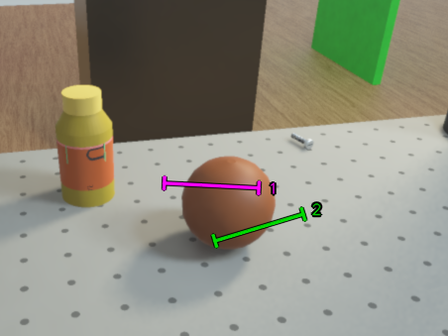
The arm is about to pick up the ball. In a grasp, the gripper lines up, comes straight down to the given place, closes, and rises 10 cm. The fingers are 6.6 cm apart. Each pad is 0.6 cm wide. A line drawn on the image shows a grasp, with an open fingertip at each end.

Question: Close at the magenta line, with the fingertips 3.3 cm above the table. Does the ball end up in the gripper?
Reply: No
